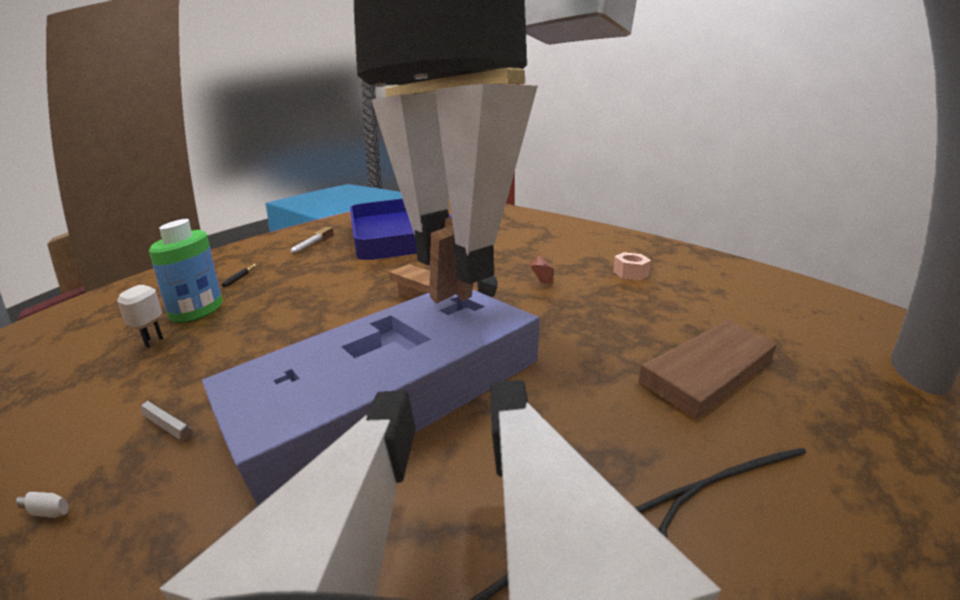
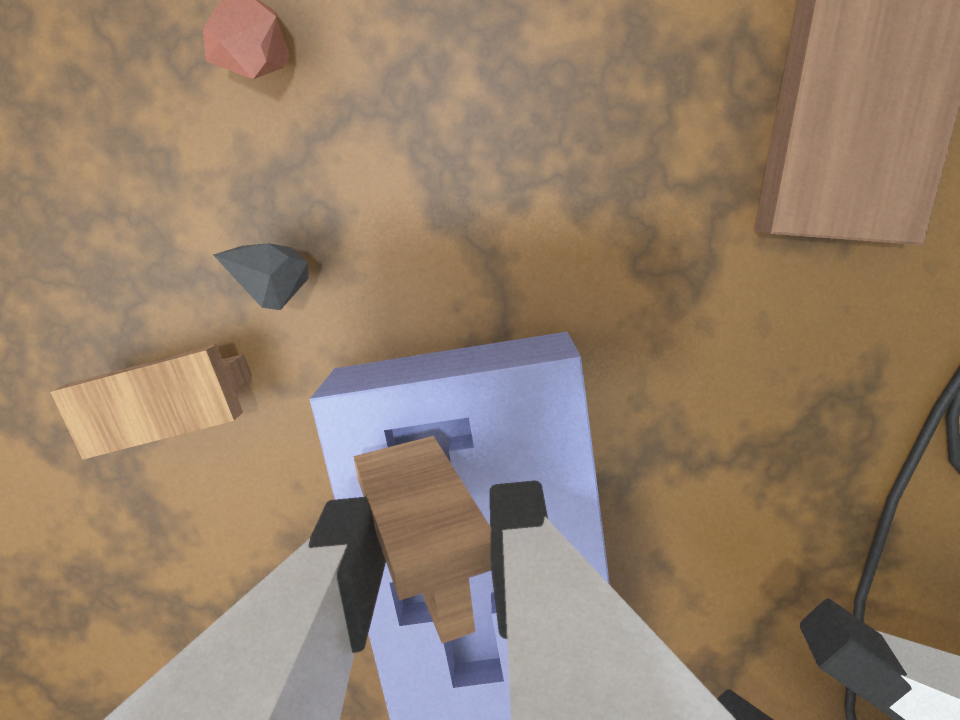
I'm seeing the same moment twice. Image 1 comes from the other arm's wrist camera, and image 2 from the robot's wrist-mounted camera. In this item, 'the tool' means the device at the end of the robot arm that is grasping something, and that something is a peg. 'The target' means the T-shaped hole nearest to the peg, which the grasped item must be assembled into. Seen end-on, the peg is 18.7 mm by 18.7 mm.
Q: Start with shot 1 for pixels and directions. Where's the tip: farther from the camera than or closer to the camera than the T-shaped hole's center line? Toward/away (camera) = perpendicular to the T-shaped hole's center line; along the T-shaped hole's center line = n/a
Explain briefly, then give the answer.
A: Shot 1: tip at (447, 293), T-shaped hole at (458, 306)
Shot 2: tip at (399, 480), T-shaped hole at (434, 463)
Let g be the gap along the axis, d the offset away from shot 1's camera, and s the offset to the right in shot 1
s ≈ -5.4 mm
In shot 1 it looks 7.3 mm out along the axis: 0.9 g + 0.43 d + 0.01 s = 7.3
In shot 2 it looks -7.1 mm across the axis (right is positive): -0.95 d + 0.32 s = -7.1
Solving: g = 5.5 mm, d = 5.7 mm
Answer: Farther
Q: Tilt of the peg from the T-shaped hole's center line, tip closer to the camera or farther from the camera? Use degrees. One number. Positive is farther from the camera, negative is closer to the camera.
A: 20
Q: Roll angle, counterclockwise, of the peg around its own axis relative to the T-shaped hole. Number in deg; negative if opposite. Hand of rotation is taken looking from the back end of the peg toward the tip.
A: -3
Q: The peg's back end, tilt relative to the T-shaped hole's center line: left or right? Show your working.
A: Tip at (447, 293)
30 mm back along its center line: (450, 248)
If it were straight, that would be at (444, 239)
The difference has a component of 5.8 px right
At about 2.03 px/mm, that's 5.8 / 2.03 = 2.9 mm
Its back end leans asin(2.9 / 30) = 6° that way, so its tip points left
Answer: Right
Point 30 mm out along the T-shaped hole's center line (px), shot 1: (455, 252)
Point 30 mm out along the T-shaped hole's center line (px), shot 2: (421, 528)
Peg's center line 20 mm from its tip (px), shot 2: (422, 529)
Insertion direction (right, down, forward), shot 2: [0.01, -0.27, 0.96]
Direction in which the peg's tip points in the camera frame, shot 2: [-0.34, -0.34, 0.88]
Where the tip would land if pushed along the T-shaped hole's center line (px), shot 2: (402, 470)
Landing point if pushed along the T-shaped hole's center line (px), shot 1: (447, 302)
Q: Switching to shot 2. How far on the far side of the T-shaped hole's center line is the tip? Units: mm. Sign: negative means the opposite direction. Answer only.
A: 3.7
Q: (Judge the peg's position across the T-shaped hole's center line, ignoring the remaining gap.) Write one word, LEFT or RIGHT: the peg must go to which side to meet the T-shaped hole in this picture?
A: RIGHT
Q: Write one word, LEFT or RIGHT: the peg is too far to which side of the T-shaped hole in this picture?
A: LEFT
